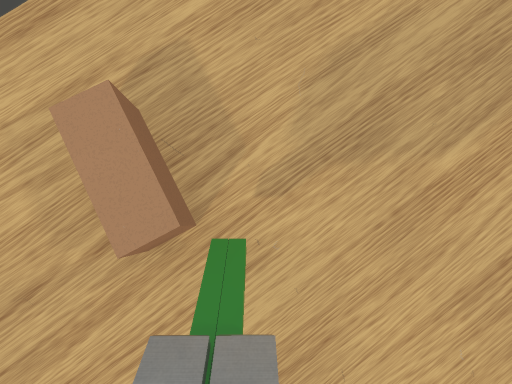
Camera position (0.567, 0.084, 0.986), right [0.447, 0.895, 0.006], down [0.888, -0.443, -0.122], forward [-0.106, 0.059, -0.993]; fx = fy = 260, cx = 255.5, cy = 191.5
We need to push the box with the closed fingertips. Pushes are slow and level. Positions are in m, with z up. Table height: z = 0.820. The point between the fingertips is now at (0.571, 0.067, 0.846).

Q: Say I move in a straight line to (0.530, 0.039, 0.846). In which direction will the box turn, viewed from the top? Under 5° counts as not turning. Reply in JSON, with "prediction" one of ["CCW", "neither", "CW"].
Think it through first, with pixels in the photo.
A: The push goes from (229, 243) to (149, 198).
In the photo, it goes mostly left.
The center of mass is at (129, 172). Projected to the push's height, it's at (123, 169).
The push's line passes below the center of mass.
Pushing left, below the center of mass, turns it clockwise.
Answer: {"prediction": "CW"}
